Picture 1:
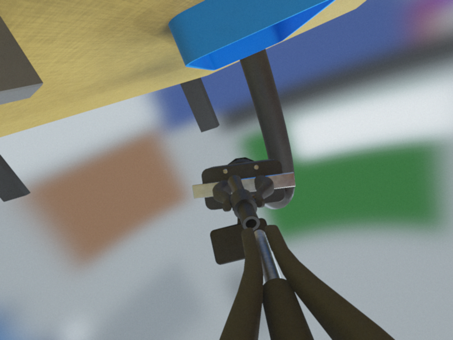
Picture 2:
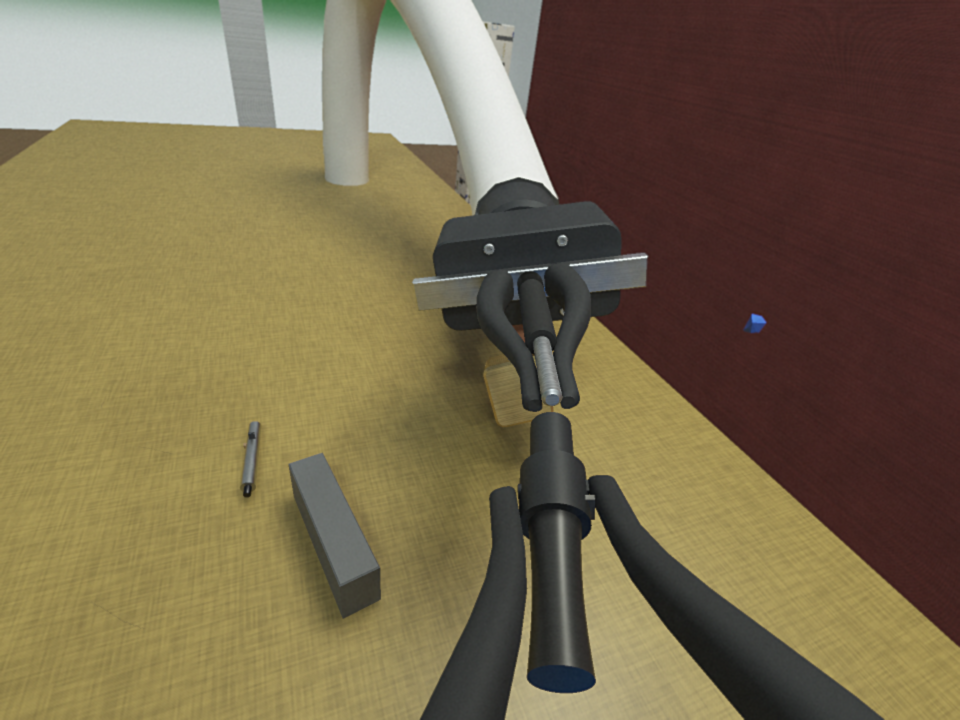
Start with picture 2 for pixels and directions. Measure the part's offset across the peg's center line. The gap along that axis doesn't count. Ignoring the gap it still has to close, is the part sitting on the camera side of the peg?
Yes

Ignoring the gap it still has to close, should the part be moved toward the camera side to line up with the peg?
No

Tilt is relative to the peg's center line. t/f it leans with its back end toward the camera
false

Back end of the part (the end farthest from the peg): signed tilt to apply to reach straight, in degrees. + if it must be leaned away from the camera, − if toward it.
-6.4°

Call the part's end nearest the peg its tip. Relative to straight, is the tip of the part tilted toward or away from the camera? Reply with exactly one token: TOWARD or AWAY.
TOWARD

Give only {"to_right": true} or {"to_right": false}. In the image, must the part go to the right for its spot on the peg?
{"to_right": true}

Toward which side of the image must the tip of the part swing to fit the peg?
Left

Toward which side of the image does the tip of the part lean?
Right
